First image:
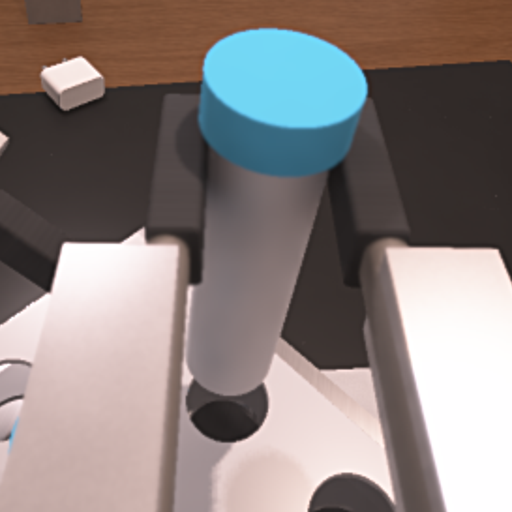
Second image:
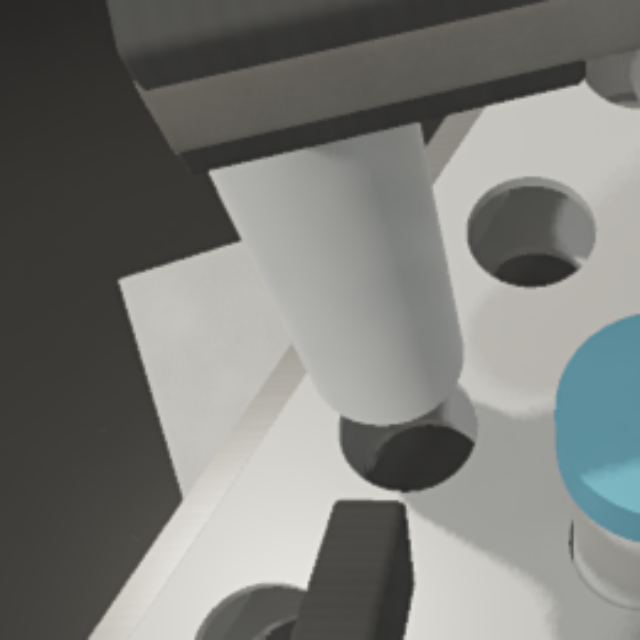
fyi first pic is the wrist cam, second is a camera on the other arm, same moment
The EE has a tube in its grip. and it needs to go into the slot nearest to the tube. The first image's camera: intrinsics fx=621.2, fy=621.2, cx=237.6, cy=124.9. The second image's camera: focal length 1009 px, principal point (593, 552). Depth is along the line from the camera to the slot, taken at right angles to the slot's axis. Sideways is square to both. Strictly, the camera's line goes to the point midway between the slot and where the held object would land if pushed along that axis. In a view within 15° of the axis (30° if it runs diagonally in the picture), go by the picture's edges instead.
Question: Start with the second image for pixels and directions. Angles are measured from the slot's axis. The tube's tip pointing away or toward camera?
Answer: toward
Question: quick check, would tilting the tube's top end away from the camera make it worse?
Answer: yes
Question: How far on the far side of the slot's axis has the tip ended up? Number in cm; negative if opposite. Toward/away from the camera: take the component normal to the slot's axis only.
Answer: -0.16
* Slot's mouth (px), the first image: (227, 399)
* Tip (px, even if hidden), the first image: (228, 354)
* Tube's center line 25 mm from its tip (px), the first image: (238, 306)
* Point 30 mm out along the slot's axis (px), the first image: (233, 351)
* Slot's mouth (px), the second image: (408, 427)
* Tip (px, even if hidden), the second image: (388, 359)
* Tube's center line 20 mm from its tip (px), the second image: (363, 288)
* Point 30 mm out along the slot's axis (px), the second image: (379, 351)
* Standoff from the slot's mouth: 2.96 cm
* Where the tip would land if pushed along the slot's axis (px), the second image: (414, 433)
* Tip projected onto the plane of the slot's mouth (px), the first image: (222, 402)
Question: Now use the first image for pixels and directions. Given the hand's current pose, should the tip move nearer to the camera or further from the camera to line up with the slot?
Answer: Further
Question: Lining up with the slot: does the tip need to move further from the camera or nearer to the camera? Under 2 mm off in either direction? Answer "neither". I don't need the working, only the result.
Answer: neither
